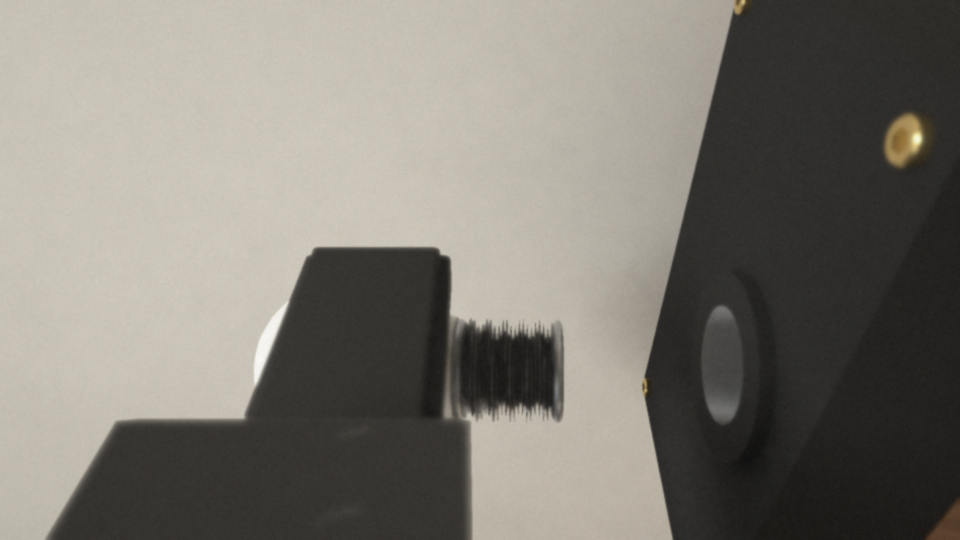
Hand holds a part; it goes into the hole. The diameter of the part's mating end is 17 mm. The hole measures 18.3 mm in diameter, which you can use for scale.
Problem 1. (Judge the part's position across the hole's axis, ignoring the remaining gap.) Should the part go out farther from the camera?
No
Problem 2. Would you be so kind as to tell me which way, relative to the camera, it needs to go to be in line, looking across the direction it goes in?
Toward the camera
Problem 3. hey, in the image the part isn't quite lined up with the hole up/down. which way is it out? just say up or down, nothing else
down
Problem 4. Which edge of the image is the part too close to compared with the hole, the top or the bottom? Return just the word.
bottom
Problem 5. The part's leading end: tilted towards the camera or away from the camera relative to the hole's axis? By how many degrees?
2° towards
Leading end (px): (561, 371)
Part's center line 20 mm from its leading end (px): (438, 368)
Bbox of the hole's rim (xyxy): [701, 305, 742, 424]
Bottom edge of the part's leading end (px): (561, 419)
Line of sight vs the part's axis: 87°
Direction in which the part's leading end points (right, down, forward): [1.00, 0.01, -0.08]
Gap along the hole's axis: 24.3 mm
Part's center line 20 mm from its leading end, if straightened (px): (438, 365)
